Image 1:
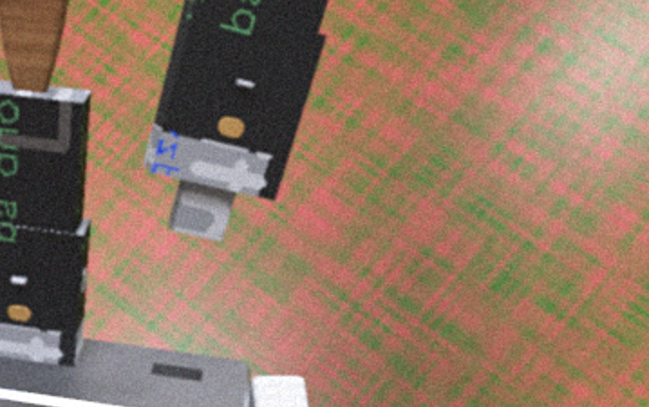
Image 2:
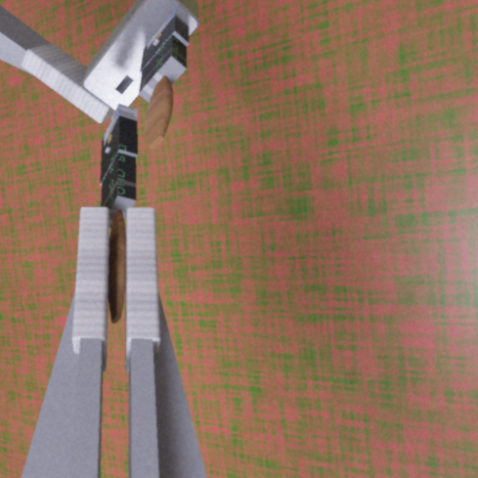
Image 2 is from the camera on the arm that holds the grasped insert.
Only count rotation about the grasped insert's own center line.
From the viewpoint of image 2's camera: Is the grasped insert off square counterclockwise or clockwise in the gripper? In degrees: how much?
21° clockwise

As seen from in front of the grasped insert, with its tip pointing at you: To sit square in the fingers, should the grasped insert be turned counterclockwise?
no

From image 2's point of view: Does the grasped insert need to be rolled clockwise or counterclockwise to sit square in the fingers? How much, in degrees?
21° counterclockwise
